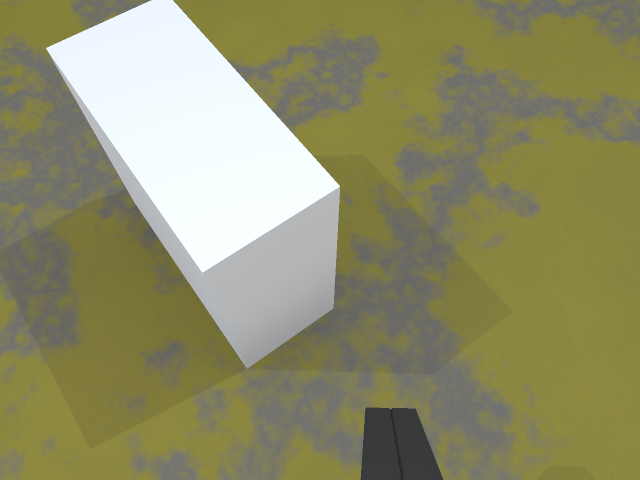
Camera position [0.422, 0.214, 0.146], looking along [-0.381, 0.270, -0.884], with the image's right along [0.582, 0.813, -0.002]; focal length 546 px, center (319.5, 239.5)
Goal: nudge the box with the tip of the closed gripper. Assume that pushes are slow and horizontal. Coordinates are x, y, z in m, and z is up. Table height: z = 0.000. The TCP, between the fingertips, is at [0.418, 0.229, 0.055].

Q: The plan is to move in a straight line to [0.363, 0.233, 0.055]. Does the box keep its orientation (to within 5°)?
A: Yes
